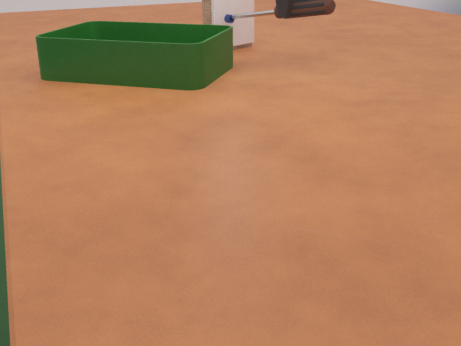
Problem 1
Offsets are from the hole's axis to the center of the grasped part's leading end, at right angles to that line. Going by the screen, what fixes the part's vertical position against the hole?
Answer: Bring it lower

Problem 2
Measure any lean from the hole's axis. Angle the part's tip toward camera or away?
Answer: toward

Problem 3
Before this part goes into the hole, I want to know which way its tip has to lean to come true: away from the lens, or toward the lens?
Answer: Toward the lens

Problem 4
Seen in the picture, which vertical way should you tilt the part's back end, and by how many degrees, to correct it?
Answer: Down, 9°
